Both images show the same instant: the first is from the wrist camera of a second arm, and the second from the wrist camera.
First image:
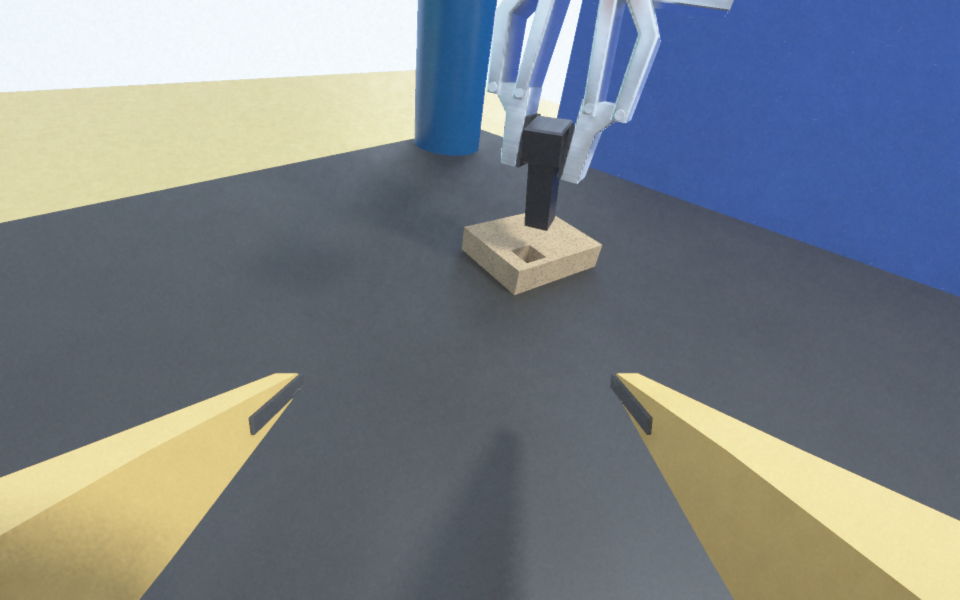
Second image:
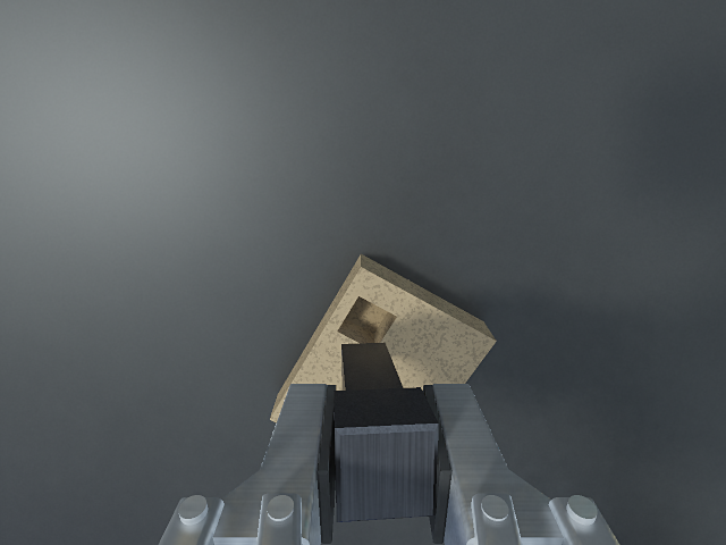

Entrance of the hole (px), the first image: (528, 253)
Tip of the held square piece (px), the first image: (539, 222)
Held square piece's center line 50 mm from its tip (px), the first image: (547, 144)
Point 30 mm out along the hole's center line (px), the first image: (537, 211)
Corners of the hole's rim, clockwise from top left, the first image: (510, 250), (529, 244), (546, 257), (526, 263)
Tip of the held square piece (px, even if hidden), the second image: (363, 363)
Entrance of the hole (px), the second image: (366, 324)
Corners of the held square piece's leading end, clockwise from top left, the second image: (342, 344), (383, 343), (383, 382), (342, 384)
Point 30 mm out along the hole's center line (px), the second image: (368, 364)
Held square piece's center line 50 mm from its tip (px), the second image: (381, 445)
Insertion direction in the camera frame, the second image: [0.00, -0.31, 0.95]
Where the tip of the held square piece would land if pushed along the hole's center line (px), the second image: (363, 336)
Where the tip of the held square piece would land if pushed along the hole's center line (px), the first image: (533, 251)

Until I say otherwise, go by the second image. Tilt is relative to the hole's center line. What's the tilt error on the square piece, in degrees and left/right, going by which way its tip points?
5° left

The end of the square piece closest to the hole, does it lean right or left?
It leans left.

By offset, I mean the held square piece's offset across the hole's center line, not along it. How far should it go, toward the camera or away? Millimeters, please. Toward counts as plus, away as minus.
+5.2 mm

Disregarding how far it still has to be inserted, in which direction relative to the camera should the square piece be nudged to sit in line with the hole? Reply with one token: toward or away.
toward

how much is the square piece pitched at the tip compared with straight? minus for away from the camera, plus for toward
-9°

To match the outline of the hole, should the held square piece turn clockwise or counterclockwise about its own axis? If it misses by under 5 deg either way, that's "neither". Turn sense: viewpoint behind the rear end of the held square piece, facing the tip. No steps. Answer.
Clockwise

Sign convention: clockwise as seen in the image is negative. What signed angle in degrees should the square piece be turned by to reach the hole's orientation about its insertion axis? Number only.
-30

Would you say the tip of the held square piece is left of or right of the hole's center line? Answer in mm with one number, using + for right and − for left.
-1.6
